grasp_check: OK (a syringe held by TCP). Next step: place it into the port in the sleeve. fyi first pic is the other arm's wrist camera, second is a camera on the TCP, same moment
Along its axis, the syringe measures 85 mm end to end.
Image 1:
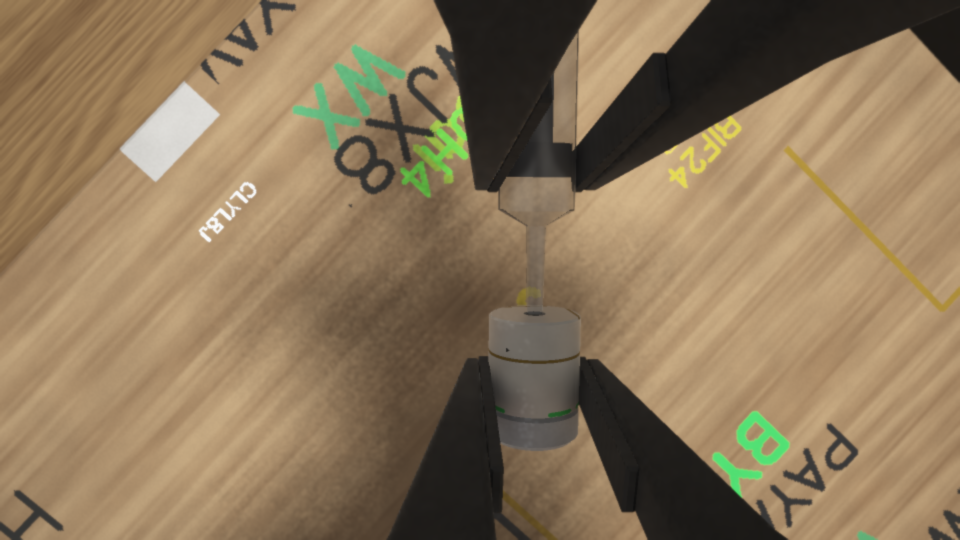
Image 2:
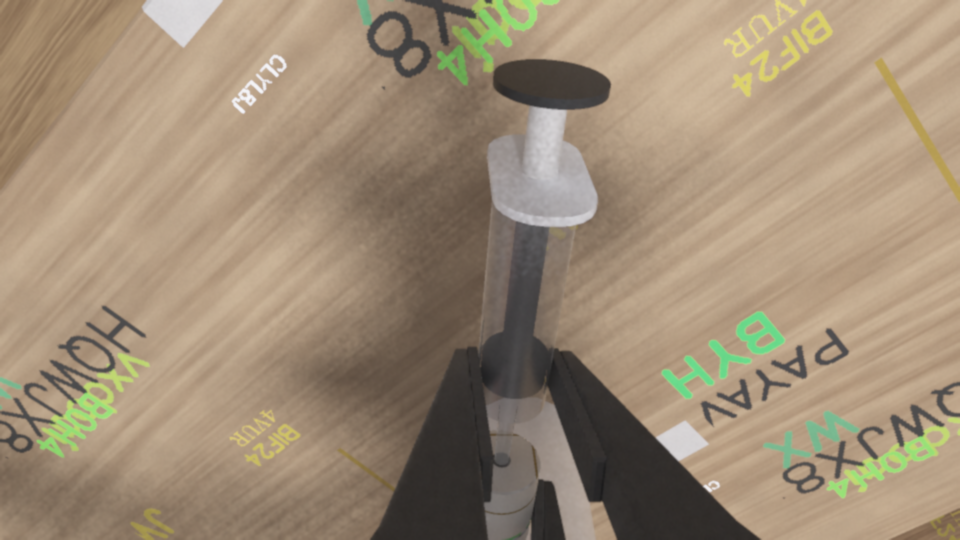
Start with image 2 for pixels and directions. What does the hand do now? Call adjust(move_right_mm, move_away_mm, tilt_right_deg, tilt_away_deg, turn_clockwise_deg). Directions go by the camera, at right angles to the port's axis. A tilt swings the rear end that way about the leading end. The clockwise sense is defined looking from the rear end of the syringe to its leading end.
adjust(0.0, 0.0, 0, 0, 0)
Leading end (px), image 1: (534, 312)
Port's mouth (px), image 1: (534, 313)
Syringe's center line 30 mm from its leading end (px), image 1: (537, 152)
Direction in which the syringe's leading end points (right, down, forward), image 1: [0.00, 0.99, 0.14]
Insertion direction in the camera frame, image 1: [0.00, 0.99, 0.14]
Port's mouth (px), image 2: (501, 459)
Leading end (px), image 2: (501, 459)
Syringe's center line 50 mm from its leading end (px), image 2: (526, 273)
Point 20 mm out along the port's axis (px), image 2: (509, 395)
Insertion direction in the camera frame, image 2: [-0.07, 0.82, 0.57]
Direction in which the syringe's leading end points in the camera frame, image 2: [-0.07, 0.82, 0.57]
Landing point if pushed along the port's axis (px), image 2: (501, 459)
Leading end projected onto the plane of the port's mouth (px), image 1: (534, 313)
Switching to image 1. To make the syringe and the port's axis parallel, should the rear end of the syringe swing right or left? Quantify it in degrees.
0.0°
